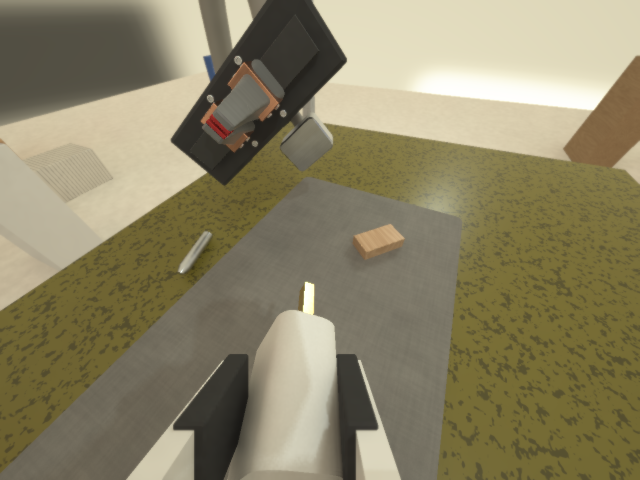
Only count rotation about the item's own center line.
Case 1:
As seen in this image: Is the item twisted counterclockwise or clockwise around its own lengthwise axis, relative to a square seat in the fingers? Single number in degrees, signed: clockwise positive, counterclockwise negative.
25
